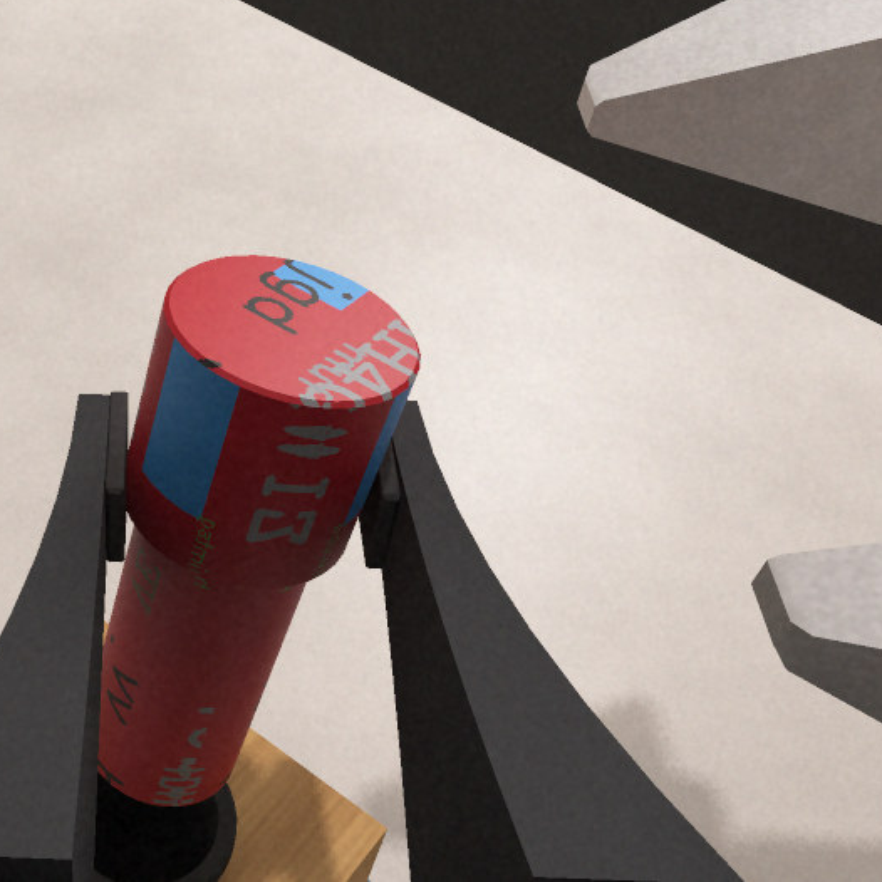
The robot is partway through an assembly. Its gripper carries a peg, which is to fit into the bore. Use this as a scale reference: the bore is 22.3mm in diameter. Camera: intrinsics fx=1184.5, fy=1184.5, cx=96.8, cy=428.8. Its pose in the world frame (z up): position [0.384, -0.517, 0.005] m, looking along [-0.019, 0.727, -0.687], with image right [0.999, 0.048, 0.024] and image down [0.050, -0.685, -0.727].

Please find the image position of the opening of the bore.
(141, 812)

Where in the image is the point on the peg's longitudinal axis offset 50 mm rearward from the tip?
(245, 473)

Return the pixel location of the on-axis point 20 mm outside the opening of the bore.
(149, 736)

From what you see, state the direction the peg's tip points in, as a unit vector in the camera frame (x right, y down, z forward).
[-0.16, 0.77, 0.62]

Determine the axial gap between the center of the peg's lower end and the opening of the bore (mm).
12.5 mm

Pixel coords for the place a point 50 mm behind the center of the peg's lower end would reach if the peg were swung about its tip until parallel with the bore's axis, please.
(187, 492)

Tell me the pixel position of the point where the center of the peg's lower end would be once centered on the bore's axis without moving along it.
(146, 766)

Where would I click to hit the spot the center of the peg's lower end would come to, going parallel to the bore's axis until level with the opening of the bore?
(155, 785)

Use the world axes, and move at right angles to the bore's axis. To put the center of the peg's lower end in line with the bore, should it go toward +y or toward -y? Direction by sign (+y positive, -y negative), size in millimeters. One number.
-4.5

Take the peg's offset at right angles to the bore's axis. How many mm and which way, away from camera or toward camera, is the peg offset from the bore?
4.7 mm away from the camera.

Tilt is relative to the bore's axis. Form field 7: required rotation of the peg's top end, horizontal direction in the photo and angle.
Left, 7°

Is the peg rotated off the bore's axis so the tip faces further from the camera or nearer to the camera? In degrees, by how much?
nearer, 5°

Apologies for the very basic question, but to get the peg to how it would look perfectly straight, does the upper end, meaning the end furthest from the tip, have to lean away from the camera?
No

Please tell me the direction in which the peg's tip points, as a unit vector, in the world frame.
[-0.13, -0.08, -0.99]

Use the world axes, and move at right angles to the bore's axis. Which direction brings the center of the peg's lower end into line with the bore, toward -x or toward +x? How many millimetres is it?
-x, 1.9 mm

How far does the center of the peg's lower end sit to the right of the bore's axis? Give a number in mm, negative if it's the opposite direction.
+1.5

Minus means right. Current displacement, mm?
-1.5 mm

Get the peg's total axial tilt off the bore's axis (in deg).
9°
